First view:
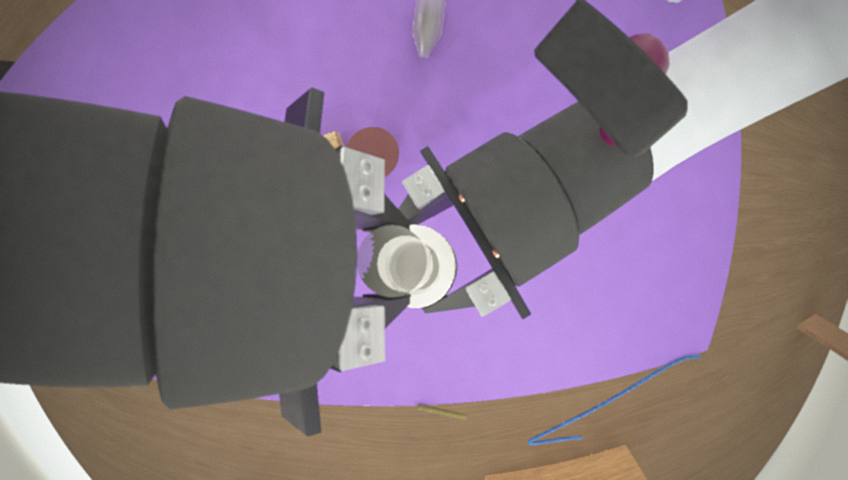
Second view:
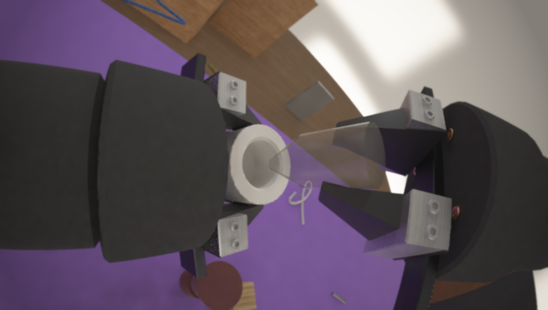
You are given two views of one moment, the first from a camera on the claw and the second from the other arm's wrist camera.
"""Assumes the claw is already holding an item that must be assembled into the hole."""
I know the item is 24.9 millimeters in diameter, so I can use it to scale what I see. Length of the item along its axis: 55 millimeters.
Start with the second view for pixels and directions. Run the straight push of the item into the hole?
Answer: Yes. It's lined up and straight, so slide it straight in.
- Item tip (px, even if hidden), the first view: (411, 265)
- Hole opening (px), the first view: (413, 266)
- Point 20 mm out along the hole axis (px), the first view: (408, 265)
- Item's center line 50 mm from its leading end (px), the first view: (393, 261)
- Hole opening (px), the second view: (264, 164)
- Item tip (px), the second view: (273, 164)
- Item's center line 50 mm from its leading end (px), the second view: (364, 156)
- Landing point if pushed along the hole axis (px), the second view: (264, 165)
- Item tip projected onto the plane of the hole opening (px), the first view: (413, 265)
